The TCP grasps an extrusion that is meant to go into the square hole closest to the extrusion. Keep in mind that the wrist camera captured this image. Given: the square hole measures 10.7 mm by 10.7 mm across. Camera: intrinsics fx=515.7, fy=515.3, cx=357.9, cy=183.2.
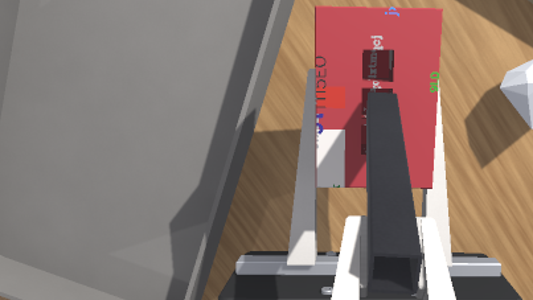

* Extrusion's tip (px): x=381, y=106
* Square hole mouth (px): x=377, y=103
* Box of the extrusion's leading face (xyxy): [365, 91, 397, 120]
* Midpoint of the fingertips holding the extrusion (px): x=389, y=221
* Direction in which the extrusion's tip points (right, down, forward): [0.01, -0.50, 0.86]
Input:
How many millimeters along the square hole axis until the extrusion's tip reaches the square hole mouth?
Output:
Can't tell exactly when looking along the axis: about 0 to 10 mm. A side view would settle it.
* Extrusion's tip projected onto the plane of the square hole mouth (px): x=381, y=105
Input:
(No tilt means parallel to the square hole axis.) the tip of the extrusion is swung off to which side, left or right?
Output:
right
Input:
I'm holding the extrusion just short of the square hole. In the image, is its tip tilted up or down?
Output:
Up
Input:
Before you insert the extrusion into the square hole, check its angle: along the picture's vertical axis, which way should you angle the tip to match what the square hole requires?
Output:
Down
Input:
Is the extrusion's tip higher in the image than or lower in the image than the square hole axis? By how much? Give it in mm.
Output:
1 mm lower
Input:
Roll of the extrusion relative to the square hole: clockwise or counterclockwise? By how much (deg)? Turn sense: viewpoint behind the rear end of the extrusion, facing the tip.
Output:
2° clockwise
